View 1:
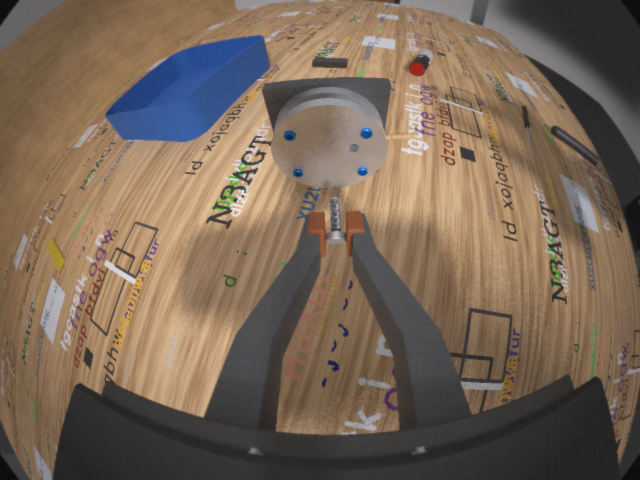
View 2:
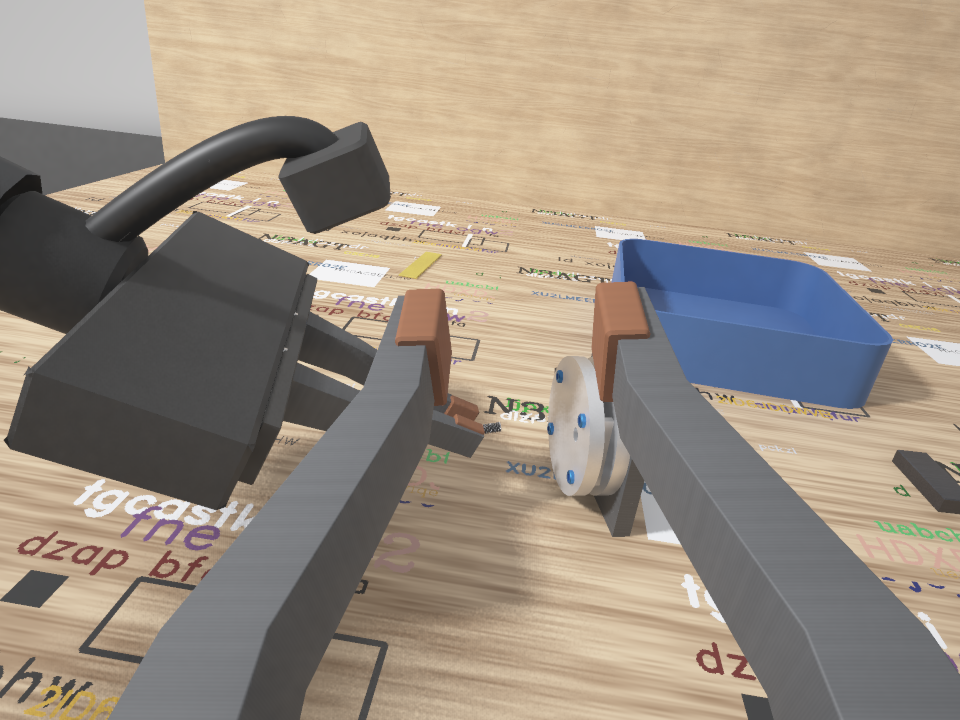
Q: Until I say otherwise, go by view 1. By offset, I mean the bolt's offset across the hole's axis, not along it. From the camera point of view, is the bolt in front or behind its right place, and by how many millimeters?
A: Behind, 2.7 mm

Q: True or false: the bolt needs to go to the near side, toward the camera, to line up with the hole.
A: True

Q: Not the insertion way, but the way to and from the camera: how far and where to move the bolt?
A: 2.7 mm closer to the camera

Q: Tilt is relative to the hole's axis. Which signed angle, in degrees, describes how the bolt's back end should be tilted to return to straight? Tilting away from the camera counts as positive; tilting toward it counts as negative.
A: -10.1°

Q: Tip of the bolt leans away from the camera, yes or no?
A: No

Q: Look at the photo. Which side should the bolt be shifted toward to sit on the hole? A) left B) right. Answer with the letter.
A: B

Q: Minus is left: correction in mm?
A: 11.0 mm
